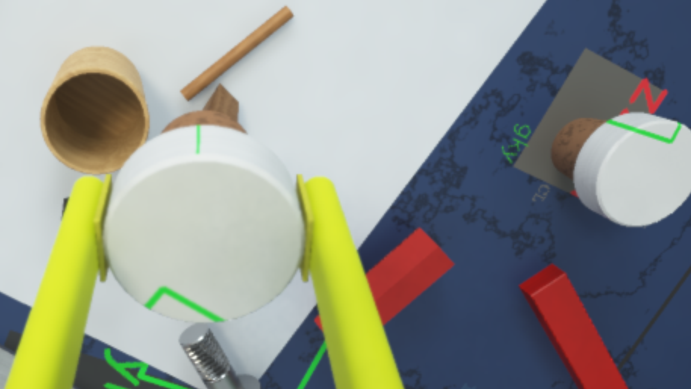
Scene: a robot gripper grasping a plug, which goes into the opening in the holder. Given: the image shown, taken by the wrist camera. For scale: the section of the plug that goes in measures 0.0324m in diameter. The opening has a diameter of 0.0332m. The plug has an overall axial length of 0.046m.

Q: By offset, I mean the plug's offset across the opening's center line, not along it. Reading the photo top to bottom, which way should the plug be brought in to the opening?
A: Toward the top
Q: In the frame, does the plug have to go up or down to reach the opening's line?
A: It has to go up in the frame.
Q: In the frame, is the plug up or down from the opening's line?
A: It's down from the line in the frame.
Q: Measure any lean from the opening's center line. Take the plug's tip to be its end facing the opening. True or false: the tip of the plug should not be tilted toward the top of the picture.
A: True
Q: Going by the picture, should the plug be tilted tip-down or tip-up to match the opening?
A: tip-down
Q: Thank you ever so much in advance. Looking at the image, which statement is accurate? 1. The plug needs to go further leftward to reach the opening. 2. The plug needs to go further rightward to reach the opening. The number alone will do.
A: 1
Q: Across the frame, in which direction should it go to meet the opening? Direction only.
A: left
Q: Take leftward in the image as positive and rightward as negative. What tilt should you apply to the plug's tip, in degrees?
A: 7°
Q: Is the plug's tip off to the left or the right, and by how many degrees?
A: The right, 7°
